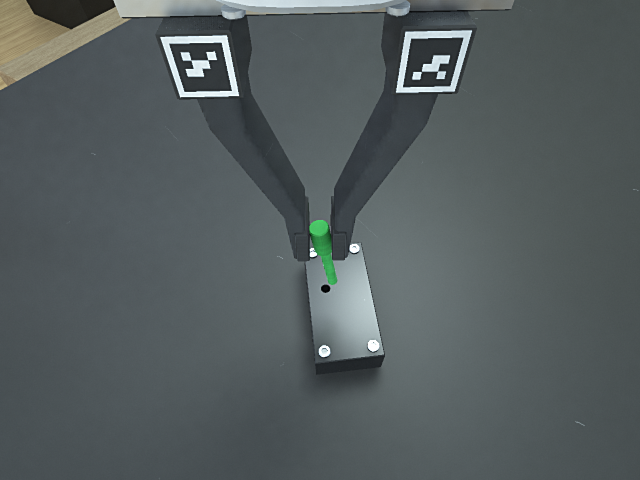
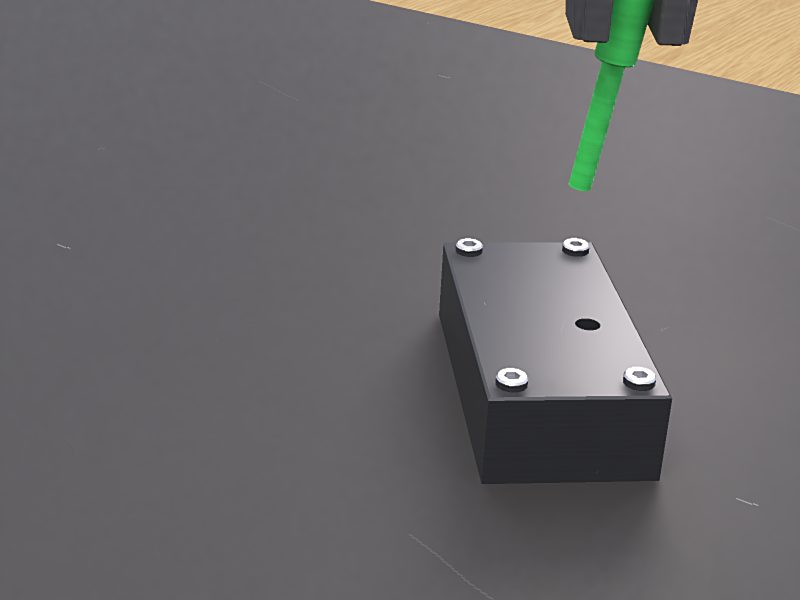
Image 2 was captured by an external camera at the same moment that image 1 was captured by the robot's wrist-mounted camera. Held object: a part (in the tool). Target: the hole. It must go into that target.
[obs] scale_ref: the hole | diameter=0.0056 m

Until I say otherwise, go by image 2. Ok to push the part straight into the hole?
No. Swing the part's rear end 8 degrees left, pivoting on its lower end. Shift the part 5.1 mm right and 9.8 mm closer to the camera. Then guide it straight in.
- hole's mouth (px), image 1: (325,288)
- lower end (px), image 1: (332,280)
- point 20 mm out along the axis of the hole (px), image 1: (325,271)
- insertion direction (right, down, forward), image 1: [0.01, 0.57, 0.82]
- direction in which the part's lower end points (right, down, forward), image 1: [0.16, 0.58, 0.80]
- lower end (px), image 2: (579,186)
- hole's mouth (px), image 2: (587,324)
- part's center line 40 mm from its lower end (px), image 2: (629,8)
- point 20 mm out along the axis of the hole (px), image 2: (597,241)
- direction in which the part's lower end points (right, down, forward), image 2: [-0.19, 0.86, 0.47]
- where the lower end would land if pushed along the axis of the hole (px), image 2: (567,301)
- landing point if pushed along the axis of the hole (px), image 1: (332,304)
